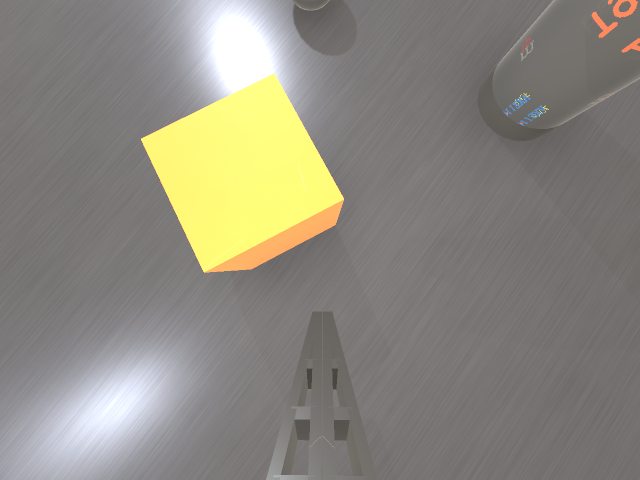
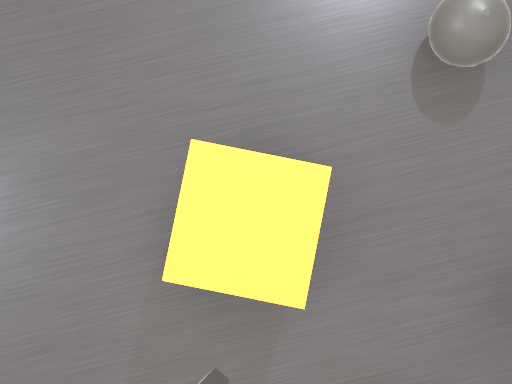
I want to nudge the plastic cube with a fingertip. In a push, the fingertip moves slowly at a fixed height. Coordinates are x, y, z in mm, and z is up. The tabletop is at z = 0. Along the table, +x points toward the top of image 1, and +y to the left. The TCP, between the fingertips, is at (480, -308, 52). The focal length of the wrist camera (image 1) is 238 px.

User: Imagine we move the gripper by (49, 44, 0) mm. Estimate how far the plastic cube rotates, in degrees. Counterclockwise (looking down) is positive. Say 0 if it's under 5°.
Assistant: -24
